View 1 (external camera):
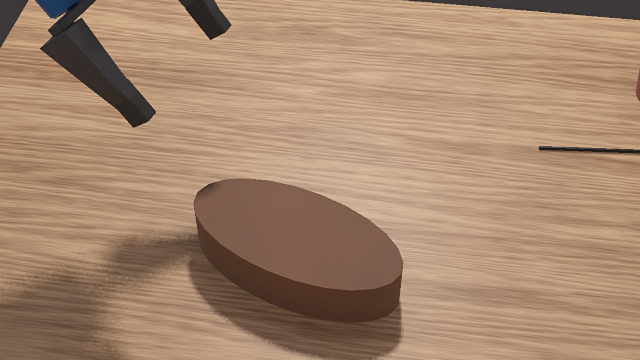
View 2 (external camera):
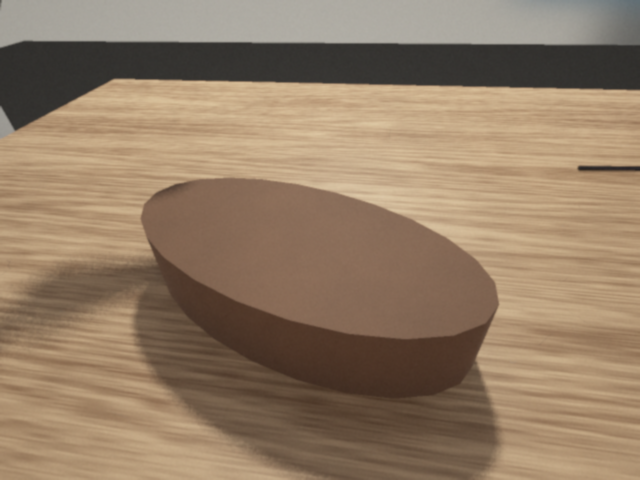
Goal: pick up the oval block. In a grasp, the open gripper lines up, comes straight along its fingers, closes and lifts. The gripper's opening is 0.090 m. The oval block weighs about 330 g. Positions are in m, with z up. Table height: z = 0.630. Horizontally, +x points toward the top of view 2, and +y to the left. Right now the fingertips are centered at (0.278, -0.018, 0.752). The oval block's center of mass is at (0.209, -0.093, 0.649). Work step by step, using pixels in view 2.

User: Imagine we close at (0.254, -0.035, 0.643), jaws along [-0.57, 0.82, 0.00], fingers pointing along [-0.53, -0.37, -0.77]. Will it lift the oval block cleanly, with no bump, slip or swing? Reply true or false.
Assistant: Open fingertips: (113, 252) and (269, 194)
Their height above the table: 0.013 m
Way in: clear.
The fingers overlap it by 0.013 m from their tips.
They meet a corner or a slope.
That's too steep for friction to hold.
Answer: false
